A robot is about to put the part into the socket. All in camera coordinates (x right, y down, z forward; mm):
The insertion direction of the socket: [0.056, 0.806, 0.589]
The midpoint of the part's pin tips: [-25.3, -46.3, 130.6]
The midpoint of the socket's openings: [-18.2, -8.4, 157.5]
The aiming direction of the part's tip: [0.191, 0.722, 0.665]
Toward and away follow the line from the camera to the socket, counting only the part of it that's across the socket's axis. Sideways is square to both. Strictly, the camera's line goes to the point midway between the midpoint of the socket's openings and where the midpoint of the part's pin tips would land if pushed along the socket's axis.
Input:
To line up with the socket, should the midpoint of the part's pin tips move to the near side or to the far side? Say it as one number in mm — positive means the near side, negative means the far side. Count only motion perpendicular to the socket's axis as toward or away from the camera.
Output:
1
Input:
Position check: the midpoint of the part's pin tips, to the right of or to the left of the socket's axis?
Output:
Left
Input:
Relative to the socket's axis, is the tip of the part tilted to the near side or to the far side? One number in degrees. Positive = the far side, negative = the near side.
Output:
5
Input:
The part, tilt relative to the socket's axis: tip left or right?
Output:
Right
